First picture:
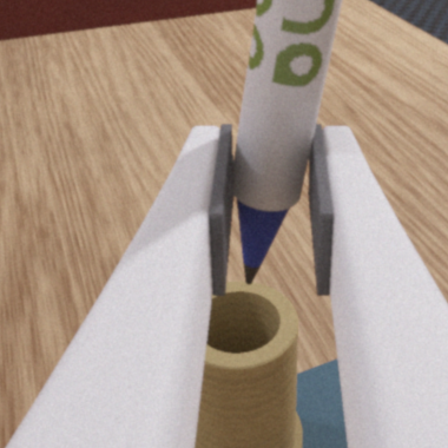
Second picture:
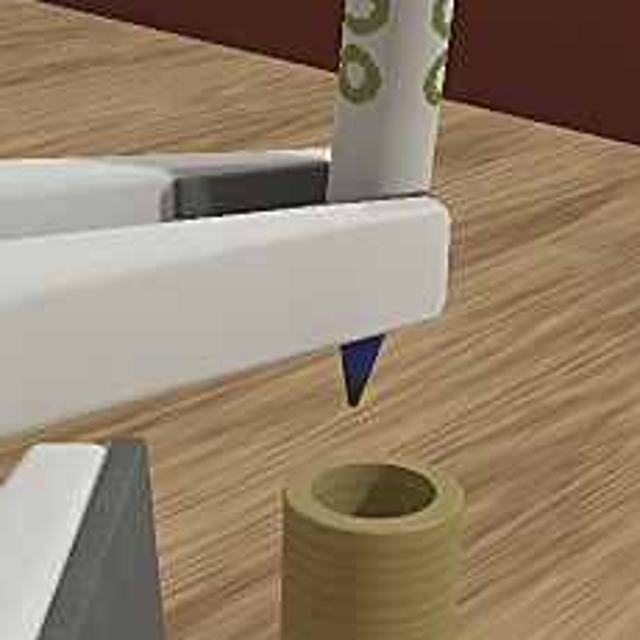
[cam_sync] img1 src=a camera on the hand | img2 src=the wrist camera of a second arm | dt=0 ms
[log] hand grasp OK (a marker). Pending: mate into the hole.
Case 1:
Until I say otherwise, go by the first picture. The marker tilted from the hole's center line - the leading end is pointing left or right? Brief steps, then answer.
Leading end at [248, 282]
50 mm back along its center line: [284, 84]
If it were straight, that would be at [244, 80]
The difference has a component of 39.8 px right
At about 5.24 px/mm, that's 39.8 / 5.24 = 7.6 mm
Its top leans asin(7.6 / 50) = 9° that way, so its leading end points left
=> left

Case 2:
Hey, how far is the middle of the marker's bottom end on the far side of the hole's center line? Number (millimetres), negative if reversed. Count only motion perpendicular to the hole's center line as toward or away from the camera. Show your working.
The first picture: leading end at [248, 282], hole at [238, 320]
The second picture: leading end at [352, 405], hole at [373, 490]
Let g be the gap along the axis, d the offset away from the first picture's camera, and s the offset to the right in the first picture
s ≈ 2.8 mm
In the first picture it looks 8.2 mm out along the axis: 0.71 g + 0.7 d - 0.01 s = 8.2
In the second picture it looks -3.8 mm across the axis (right is positive): 0.83 d + 0.56 s = -3.8
Solving: g = 18.0 mm, d = -6.5 mm
=> -6.5

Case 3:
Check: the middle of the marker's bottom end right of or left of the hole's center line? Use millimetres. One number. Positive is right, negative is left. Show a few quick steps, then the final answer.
Leading end at [248, 282], hole at [238, 320]
Gap along the axis ≈ 17.8 mm
Pushed straight in, it lands at [249, 339]
Its miss has a component of 11.4 px right
Scale that way ≈ 4.11 px/mm
Offset = 11.4 / 4.11 = 2.8 mm
=> 2.8

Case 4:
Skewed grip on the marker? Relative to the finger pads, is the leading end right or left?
left
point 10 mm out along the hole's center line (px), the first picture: [237, 289]
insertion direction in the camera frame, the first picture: [0.00, 0.88, 0.47]
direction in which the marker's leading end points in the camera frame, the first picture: [-0.15, 0.87, 0.47]
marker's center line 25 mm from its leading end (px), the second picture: [369, 265]
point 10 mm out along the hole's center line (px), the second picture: [375, 435]
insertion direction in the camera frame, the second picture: [-0.06, 0.91, 0.42]
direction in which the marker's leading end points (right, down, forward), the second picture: [-0.14, 0.84, 0.53]
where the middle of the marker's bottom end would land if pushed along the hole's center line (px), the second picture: [349, 505]

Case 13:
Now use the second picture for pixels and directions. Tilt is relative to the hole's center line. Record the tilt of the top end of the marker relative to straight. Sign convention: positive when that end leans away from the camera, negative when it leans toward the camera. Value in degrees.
-8°

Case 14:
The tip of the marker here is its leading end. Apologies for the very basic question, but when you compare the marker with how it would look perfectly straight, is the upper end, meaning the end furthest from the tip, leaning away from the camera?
No
